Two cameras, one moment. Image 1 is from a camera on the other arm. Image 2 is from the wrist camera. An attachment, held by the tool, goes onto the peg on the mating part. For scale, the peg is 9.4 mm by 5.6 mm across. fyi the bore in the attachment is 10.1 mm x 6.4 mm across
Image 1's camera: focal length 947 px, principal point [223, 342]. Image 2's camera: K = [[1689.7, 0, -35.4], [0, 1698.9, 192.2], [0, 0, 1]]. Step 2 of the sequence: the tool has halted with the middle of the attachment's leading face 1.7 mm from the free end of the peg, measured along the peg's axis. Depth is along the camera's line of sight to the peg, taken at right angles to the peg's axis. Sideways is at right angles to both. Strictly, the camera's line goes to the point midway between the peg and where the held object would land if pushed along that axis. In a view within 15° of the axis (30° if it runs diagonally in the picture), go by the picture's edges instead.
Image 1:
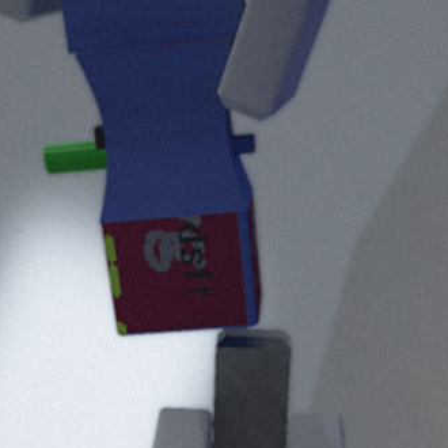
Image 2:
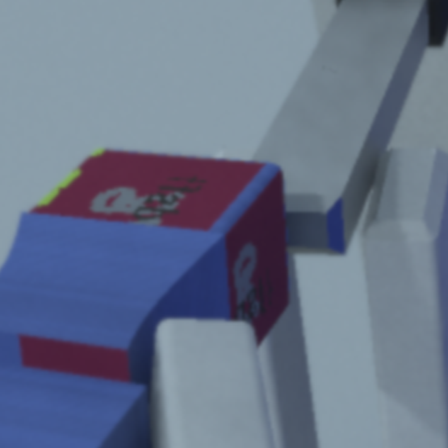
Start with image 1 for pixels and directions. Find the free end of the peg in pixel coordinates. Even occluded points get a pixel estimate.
[254, 332]
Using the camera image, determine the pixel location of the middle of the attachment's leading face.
[192, 314]
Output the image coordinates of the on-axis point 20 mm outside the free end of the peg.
[261, 171]
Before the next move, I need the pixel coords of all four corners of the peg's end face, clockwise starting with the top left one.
[226, 327], [282, 329], [282, 337], [225, 335]
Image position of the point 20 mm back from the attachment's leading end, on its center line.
[173, 155]
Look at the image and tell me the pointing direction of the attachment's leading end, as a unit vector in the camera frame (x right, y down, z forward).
[0.10, 0.94, 0.33]
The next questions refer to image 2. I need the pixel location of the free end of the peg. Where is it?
[285, 229]
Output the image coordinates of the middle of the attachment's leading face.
[191, 226]
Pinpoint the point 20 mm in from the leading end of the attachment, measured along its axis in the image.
[95, 334]
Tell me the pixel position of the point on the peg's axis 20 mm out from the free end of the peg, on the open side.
[234, 336]
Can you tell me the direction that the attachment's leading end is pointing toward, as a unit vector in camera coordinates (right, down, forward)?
[0.47, -0.39, 0.79]
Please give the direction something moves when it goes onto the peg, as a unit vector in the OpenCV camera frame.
[0.36, -0.38, 0.85]
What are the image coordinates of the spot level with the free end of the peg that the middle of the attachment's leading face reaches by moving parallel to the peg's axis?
[195, 219]
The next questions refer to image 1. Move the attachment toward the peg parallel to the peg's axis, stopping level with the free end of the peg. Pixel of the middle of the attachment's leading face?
[192, 327]
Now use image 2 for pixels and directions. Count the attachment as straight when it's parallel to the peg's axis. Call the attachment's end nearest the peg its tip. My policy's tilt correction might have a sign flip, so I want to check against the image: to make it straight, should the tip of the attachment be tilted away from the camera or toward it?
The tip should be tilted away from the camera.
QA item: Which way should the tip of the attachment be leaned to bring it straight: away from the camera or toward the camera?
The tip should be leaned 5° away from the camera.
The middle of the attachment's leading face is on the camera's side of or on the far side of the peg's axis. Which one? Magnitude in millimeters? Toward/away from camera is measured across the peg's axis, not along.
3.2 mm to the far side
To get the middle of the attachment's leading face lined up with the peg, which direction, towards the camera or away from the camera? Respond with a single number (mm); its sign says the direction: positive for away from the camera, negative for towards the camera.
-3.2
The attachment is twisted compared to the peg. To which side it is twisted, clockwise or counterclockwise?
Clockwise
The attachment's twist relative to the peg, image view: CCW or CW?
CW
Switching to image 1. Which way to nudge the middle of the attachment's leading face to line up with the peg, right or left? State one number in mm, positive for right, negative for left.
+7.8
